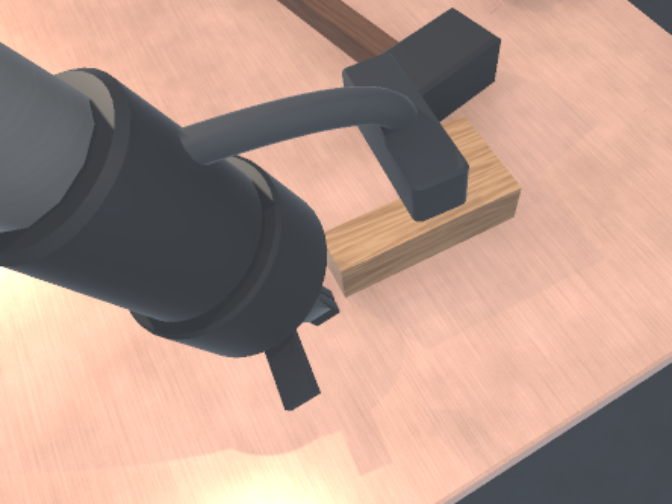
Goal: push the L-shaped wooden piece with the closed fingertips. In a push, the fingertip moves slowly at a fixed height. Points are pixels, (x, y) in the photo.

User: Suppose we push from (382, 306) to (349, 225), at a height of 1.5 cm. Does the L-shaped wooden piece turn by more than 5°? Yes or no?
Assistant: Yes
